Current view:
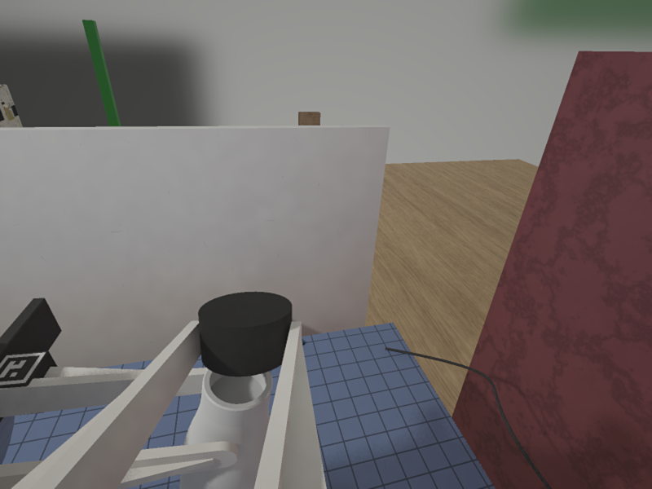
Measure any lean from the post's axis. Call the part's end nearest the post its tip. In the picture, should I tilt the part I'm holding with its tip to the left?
Yes

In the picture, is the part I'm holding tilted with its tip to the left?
No

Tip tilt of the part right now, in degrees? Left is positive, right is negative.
-9.9°

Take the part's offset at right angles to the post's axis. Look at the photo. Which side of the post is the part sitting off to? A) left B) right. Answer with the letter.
B

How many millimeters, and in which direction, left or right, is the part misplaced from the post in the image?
2 mm, right

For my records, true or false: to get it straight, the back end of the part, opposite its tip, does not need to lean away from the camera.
True
